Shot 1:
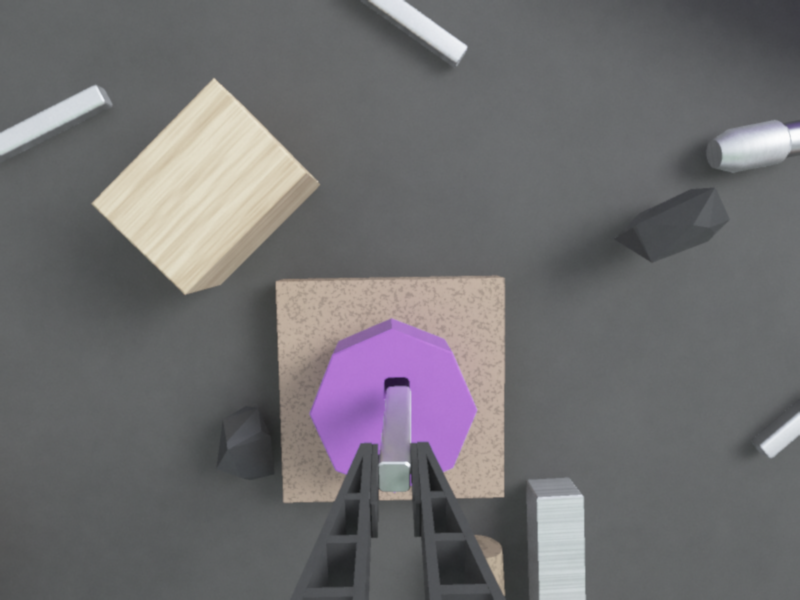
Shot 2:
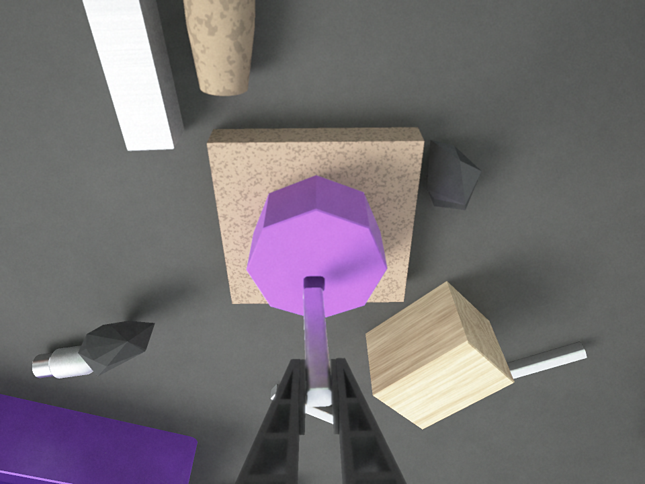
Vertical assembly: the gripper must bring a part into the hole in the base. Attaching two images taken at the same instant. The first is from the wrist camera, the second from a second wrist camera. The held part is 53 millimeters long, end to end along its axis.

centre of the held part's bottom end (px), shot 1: (398, 397)
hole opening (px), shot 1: (396, 390)
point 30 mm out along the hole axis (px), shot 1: (398, 416)
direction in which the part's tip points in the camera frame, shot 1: [0.02, -0.19, 0.98]
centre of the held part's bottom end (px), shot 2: (312, 295)
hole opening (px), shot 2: (314, 284)
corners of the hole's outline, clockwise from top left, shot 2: (303, 276), (324, 276), (324, 292), (304, 292)
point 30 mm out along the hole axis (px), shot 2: (314, 338)
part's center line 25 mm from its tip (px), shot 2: (315, 336)
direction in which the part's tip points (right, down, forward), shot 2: [-0.06, -0.50, 0.87]
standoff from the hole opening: 7.5 mm
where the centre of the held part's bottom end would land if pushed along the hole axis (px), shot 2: (313, 283)
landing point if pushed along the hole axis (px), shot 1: (398, 391)

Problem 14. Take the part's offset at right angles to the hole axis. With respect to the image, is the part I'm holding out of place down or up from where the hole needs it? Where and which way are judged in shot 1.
down

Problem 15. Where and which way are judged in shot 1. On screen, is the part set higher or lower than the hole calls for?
lower

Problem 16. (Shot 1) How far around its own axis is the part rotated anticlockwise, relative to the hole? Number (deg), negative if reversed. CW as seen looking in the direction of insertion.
0

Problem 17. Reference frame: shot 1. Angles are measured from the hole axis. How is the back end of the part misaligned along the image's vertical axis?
Tilted down

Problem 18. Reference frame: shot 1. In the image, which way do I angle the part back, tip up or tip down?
Tip down

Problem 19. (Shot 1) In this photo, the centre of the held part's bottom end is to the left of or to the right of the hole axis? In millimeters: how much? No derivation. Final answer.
0.6 mm right

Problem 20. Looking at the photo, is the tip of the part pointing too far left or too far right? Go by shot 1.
It's pointing too far right.

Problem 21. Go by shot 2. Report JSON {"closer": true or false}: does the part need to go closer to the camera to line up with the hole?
{"closer": false}
